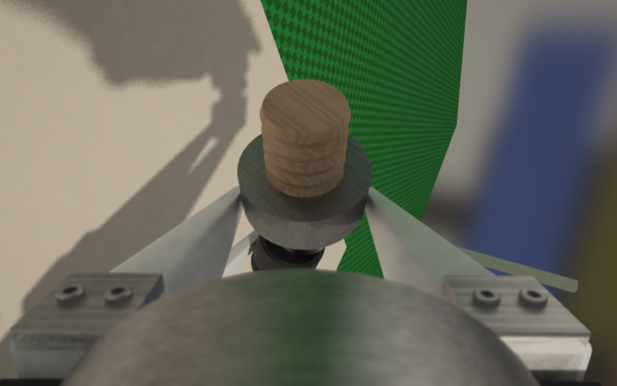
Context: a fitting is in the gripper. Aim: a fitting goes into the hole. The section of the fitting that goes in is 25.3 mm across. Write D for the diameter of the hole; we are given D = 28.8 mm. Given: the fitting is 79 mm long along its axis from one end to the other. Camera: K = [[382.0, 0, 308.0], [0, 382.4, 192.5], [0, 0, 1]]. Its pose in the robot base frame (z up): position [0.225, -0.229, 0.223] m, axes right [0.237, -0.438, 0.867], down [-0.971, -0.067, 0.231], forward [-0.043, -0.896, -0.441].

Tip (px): (304, 234)
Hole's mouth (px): (292, 239)
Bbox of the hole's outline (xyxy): [264, 216, 320, 264]
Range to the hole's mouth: 19.2 cm
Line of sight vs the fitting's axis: 32.9 deg
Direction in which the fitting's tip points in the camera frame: [-0.01, 0.63, 0.78]
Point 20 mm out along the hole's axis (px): (304, 213)
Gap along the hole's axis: 5.0 mm
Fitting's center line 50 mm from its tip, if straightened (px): (339, 160)
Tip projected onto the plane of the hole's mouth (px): (301, 240)
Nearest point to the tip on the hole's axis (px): (295, 233)
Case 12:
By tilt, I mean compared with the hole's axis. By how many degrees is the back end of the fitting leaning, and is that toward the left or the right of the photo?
13.5°, toward the left.
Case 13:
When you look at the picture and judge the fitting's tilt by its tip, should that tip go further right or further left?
The tip should go further left.
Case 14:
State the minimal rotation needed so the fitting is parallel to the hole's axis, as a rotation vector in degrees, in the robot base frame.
[11, -6, -12]
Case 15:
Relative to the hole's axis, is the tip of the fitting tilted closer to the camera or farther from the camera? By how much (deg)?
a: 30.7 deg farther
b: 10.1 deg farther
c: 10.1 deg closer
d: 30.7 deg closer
b
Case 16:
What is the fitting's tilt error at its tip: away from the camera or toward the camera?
The tip is off by 10.1° away from the camera.
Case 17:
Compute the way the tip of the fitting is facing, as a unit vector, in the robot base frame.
[-0.65, -0.73, -0.21]
